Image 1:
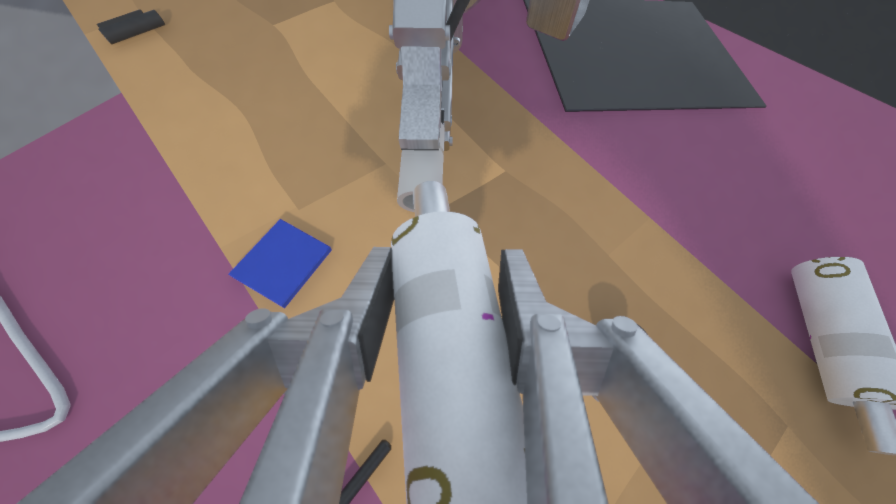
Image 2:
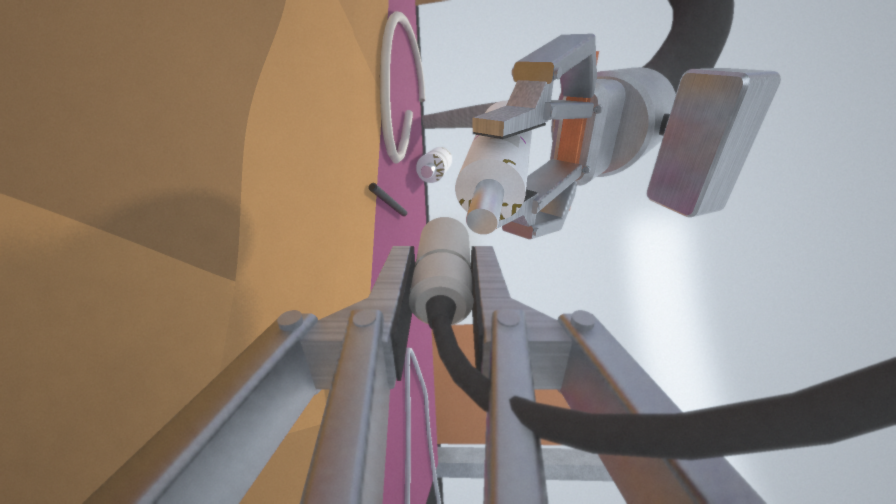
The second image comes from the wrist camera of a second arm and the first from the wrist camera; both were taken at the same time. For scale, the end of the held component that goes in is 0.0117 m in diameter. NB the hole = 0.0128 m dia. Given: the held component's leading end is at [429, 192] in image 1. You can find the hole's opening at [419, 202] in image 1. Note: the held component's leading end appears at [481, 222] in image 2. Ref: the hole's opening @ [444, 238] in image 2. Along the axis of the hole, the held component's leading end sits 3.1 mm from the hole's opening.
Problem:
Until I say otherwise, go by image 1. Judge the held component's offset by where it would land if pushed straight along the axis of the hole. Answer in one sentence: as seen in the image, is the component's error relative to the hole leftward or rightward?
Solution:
Its error is rightward.

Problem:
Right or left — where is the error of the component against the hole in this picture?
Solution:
Right

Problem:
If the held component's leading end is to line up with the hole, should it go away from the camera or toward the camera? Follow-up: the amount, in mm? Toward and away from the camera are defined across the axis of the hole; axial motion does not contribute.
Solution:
away, 13.5 mm

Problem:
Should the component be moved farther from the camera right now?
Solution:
Yes

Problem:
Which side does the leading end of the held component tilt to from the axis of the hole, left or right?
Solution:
left

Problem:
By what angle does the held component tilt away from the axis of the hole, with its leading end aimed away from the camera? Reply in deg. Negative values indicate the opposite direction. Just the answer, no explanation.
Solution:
13

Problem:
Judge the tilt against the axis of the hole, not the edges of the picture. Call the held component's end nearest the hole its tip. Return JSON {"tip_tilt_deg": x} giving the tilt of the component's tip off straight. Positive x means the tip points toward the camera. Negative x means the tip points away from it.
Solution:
{"tip_tilt_deg": -13}
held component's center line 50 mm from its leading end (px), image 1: [450, 331]
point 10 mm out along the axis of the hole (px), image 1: [417, 226]
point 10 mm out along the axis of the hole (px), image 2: [445, 226]
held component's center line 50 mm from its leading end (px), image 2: [497, 159]
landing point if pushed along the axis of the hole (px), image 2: [482, 225]
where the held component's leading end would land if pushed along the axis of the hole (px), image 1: [429, 184]

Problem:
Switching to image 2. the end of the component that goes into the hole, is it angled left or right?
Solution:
left
